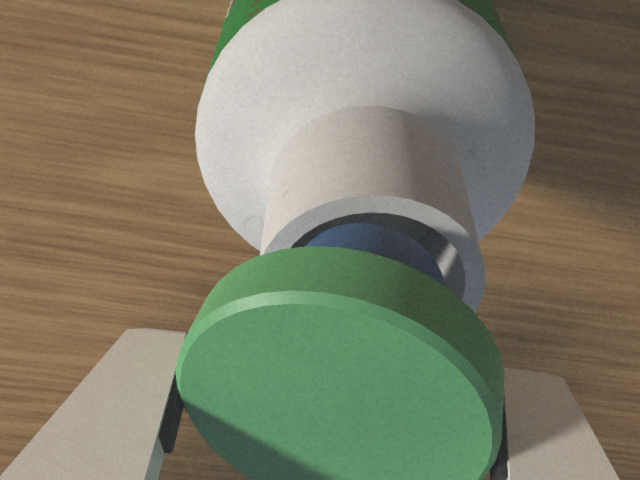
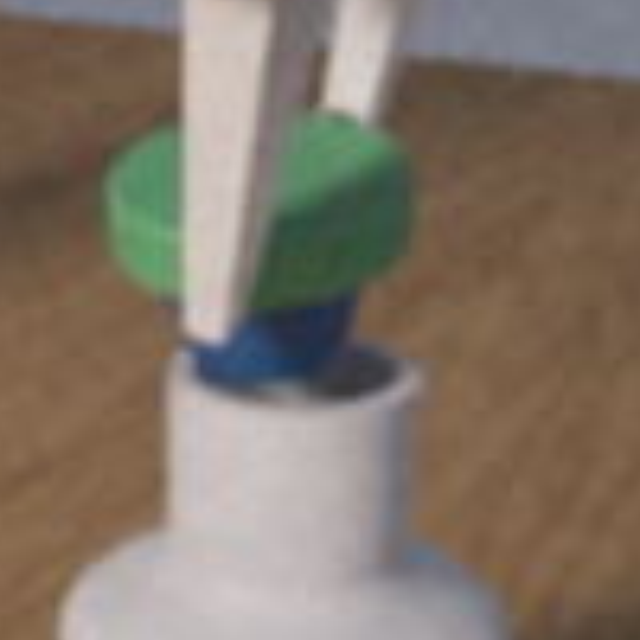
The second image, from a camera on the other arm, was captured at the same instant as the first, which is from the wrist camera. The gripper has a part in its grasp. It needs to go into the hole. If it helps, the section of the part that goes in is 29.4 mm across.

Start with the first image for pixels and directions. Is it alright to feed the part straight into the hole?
No. Tilt the part's back end 12.5 deg right, pivoting on its leading end. Move the part 4.2 mm farther from the camera. Then push it straight in.
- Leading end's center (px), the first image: (370, 283)
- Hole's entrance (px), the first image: (370, 288)
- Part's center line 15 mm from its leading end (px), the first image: (349, 355)
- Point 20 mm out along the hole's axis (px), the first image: (375, 386)
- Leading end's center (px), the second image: (267, 343)
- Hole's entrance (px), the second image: (295, 369)
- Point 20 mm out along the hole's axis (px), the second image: (301, 232)
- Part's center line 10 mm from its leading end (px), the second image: (264, 280)
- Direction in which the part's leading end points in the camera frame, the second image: [0.05, 0.80, 0.60]
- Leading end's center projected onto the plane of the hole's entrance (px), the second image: (266, 367)
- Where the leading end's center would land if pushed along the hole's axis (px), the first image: (369, 268)
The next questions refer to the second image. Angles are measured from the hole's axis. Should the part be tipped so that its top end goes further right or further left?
right
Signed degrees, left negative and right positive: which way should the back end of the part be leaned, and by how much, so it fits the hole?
+3.6°
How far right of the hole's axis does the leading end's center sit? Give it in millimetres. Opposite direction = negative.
-4.2
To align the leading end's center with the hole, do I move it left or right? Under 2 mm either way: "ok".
Right
